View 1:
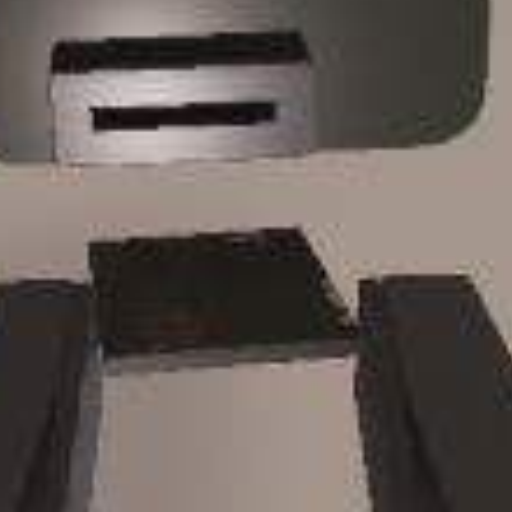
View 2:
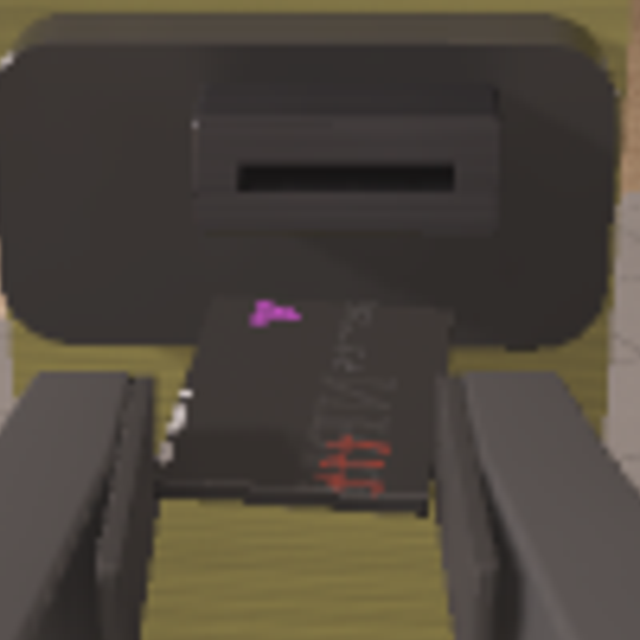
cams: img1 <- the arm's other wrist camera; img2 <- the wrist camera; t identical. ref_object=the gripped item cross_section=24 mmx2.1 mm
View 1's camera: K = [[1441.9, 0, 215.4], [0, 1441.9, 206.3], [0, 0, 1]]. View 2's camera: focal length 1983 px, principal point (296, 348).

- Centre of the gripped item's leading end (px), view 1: (194, 242)
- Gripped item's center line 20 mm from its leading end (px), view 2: (307, 421)
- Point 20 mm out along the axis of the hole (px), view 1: (188, 173)
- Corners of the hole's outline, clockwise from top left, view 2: (237, 162), (455, 164), (455, 193), (238, 191)
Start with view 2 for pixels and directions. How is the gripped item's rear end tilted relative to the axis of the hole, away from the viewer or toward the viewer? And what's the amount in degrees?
7° away
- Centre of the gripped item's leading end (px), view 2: (333, 310)
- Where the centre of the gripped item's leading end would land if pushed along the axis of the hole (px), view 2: (346, 175)
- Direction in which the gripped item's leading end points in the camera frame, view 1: [-0.13, -0.31, 0.94]
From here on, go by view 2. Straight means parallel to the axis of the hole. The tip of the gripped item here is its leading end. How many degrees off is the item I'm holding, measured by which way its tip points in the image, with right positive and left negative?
4°
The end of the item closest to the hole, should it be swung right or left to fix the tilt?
It should be swung left.
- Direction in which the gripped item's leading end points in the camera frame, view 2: [0.14, -0.52, 0.84]
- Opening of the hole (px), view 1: (183, 115)
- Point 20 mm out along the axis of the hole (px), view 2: (340, 242)
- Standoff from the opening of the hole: 0.0390 m
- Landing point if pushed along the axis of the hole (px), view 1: (183, 118)
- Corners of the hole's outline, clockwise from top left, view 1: (89, 107), (275, 99), (276, 123), (91, 132)
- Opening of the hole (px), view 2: (346, 177)
